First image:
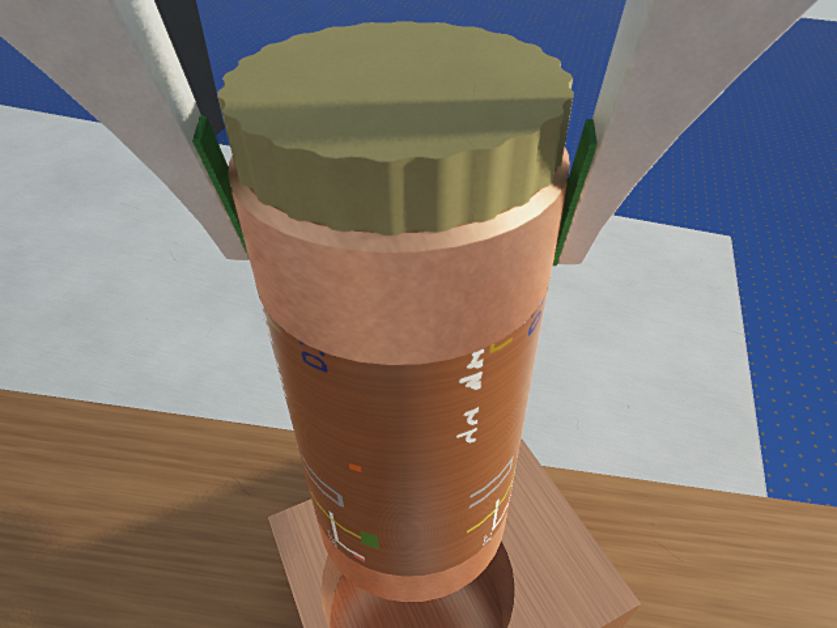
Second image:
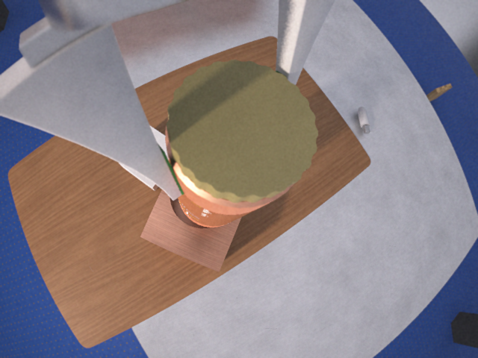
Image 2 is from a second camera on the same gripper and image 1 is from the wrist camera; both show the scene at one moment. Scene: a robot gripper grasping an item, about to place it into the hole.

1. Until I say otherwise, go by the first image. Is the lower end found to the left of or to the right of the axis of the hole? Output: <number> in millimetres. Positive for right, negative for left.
-3.0

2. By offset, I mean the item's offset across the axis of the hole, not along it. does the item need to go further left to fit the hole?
no

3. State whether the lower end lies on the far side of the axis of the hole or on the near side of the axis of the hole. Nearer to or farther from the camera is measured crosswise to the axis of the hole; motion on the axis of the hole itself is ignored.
Far side

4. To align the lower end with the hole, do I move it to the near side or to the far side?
Near side

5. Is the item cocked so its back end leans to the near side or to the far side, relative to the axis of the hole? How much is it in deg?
1.1° to the far side

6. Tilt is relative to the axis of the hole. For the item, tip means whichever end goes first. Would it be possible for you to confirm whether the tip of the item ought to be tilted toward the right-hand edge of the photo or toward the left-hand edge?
It ought to be tilted toward the left-hand edge.

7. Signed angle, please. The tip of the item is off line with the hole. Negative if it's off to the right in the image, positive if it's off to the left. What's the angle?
-1.8°
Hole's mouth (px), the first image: (418, 578)
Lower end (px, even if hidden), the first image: (412, 508)
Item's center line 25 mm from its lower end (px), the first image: (411, 467)
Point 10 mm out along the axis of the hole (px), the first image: (418, 567)
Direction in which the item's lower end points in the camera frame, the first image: [0.01, 0.73, 0.68]
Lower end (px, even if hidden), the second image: (211, 194)
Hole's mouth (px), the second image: (202, 195)
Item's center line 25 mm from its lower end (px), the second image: (214, 188)
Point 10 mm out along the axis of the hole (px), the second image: (202, 193)
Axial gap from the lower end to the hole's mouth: 35.7 mm
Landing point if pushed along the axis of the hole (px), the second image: (210, 200)
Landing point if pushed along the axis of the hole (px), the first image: (411, 554)
